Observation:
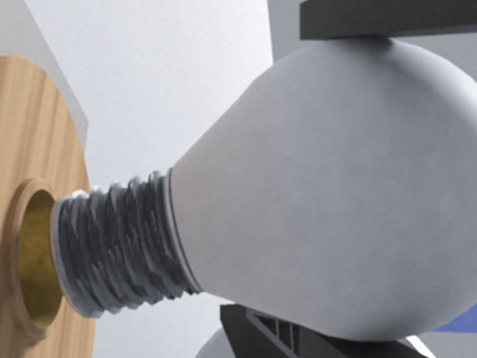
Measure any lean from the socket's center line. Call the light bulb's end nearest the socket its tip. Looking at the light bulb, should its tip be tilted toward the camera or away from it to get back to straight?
toward
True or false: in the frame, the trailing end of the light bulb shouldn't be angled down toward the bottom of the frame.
False
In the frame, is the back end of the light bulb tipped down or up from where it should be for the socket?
up
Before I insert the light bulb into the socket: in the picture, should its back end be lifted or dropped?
Dropped
